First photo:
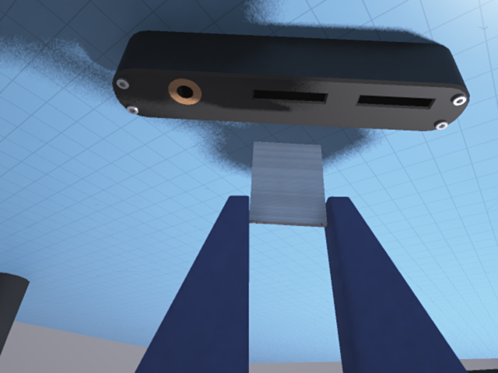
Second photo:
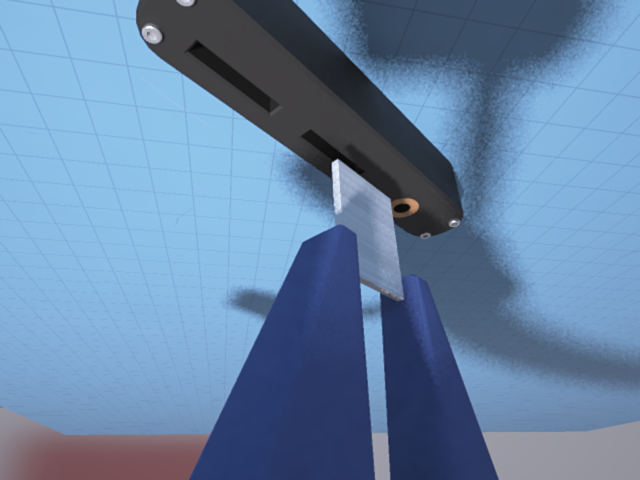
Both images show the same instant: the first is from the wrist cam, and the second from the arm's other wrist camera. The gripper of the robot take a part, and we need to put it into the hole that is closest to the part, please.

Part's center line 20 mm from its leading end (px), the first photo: (287, 191)
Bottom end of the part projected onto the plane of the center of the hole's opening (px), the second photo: (358, 142)
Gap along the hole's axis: 15 mm
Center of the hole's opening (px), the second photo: (334, 156)
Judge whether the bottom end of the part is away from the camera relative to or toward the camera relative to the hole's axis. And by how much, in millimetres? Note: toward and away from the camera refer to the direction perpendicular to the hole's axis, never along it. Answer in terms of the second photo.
5 mm toward
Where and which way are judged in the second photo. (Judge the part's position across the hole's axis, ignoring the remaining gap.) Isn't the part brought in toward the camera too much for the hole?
Yes
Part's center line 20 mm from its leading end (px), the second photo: (369, 243)
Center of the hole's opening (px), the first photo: (289, 97)
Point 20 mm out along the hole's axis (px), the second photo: (338, 210)
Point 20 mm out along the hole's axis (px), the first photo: (290, 138)
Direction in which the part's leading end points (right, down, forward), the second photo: [-0.03, -0.86, 0.51]
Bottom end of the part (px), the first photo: (286, 144)
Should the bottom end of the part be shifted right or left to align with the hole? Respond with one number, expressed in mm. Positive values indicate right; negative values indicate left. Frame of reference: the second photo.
-8
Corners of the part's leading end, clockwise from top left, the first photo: (253, 141), (320, 144), (319, 148), (253, 145)
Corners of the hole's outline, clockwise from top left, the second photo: (300, 138), (310, 131), (365, 173), (355, 178)
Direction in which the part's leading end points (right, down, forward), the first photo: [0.06, -0.83, 0.55]
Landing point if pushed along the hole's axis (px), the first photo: (286, 115)
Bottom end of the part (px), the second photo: (362, 181)
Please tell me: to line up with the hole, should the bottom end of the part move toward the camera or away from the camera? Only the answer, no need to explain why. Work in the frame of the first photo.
Toward
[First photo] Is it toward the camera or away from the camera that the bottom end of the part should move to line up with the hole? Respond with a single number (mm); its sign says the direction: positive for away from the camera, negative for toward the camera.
-9
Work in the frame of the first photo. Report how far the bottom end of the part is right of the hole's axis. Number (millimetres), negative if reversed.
-1
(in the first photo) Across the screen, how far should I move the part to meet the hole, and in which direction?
1 mm to the right
